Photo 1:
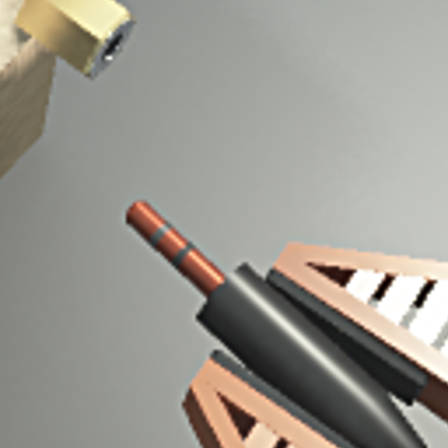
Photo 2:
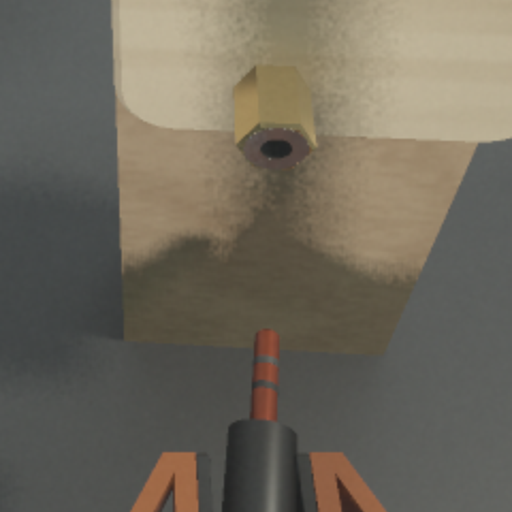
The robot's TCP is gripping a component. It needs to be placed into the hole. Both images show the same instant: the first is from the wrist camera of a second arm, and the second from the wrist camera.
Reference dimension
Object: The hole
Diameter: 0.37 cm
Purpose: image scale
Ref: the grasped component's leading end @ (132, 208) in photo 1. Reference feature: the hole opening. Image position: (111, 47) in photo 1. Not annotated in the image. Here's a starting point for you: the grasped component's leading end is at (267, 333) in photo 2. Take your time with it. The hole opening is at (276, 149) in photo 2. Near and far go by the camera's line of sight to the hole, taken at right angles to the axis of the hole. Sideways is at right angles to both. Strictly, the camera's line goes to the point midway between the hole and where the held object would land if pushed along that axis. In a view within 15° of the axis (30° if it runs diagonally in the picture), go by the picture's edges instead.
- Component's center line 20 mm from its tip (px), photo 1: (261, 329)
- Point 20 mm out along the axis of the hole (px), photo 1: (268, 162)
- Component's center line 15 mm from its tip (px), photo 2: (262, 441)
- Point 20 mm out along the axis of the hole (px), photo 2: (287, 302)
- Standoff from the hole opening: 6 mm
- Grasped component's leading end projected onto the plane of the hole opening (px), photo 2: (265, 292)
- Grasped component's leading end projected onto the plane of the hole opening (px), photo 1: (90, 175)
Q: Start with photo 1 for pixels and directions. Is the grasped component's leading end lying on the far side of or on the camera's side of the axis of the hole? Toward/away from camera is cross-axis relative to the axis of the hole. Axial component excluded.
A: Far side
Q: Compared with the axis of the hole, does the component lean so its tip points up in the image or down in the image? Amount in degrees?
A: 5 deg up
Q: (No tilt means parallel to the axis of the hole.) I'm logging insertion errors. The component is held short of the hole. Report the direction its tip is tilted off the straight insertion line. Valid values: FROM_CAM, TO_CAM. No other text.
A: FROM_CAM
